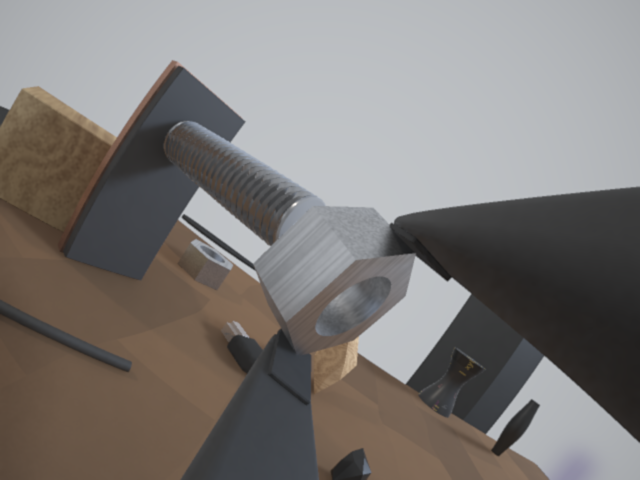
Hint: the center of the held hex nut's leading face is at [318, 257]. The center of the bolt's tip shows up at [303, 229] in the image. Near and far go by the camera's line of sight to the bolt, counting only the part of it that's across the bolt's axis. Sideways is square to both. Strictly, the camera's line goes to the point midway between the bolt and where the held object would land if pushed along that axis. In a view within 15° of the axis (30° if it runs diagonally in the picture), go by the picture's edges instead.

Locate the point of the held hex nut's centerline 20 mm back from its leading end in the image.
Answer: [353, 307]
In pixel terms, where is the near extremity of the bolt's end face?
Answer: [287, 216]
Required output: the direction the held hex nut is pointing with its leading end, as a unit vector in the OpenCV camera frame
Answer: [-0.49, -0.65, 0.58]
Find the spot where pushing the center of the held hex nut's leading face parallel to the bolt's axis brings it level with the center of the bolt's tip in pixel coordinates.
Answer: [287, 234]
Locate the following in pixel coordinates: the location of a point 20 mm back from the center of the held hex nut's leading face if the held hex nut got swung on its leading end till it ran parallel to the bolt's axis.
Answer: [368, 294]
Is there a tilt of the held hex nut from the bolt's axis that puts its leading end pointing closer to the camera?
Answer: no
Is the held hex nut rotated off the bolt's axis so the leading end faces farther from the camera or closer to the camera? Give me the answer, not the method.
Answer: farther
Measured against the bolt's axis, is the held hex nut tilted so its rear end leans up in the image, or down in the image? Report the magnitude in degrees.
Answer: down, 14°
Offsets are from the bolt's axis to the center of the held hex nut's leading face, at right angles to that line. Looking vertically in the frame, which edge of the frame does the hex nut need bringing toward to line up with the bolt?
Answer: The top edge
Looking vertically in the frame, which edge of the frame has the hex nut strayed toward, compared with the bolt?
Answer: The bottom edge
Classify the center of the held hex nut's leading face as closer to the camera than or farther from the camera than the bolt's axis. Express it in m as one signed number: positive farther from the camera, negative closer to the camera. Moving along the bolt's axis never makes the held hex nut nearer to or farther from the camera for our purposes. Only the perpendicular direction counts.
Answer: -0.005
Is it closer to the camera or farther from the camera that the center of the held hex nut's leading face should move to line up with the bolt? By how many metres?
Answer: farther, 0.005 m
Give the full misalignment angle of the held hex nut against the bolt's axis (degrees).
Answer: 15°
